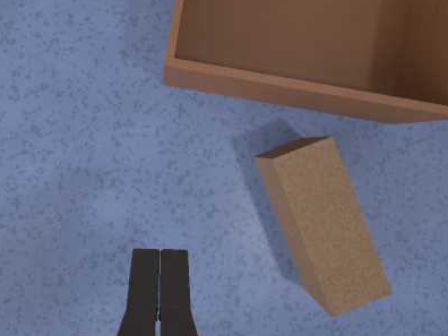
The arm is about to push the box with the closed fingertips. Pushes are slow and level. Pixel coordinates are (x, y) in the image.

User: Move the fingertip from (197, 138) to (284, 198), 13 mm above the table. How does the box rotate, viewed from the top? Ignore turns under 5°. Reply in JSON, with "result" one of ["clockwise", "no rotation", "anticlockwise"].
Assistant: {"result": "clockwise"}
